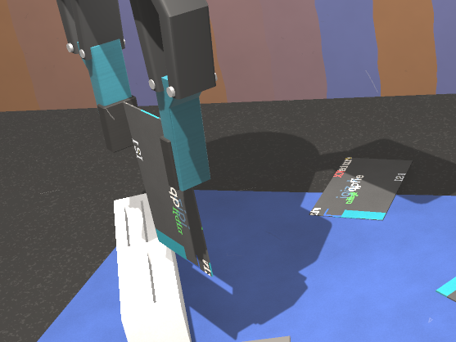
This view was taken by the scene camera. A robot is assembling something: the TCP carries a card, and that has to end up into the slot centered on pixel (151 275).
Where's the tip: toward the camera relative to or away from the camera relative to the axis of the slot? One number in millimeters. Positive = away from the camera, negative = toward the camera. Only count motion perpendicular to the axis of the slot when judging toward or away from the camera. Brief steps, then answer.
Tip at [184, 258], slot at [151, 275]
Gap along the axis ≈ 14.8 mm
Pushed straight in, it lands at [190, 280]
Its miss has a component of 15.6 px toward the camera
Scale that way ≈ 0.98 px/mm
Offset = 15.6 / 0.98 = 15.9 mm
Answer: -15.9
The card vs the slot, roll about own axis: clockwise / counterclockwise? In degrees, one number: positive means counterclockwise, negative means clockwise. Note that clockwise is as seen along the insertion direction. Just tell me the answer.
+26
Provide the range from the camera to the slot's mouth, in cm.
47.5 cm
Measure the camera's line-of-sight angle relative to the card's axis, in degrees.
58°
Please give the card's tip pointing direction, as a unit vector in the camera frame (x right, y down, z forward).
[0.13, 0.88, 0.46]
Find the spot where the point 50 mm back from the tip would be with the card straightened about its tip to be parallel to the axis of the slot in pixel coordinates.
[165, 177]
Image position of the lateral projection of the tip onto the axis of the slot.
[145, 253]
